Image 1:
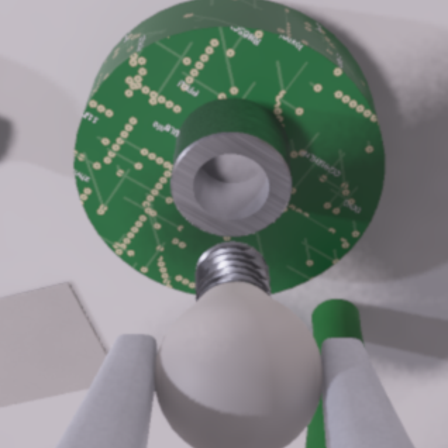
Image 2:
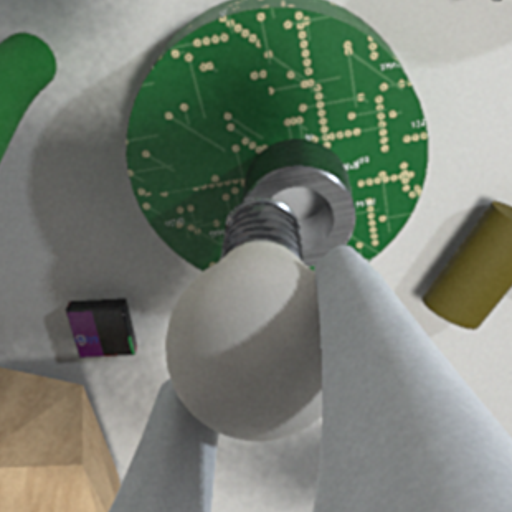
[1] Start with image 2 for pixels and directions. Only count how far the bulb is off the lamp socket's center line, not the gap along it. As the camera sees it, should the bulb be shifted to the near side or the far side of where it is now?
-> the far side
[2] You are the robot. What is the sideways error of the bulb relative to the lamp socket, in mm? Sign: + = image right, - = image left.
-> -7 mm
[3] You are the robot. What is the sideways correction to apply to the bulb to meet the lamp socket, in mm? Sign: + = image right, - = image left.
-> +7 mm
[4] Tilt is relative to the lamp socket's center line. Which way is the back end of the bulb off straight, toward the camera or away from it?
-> Away from the camera, by 4.9°.
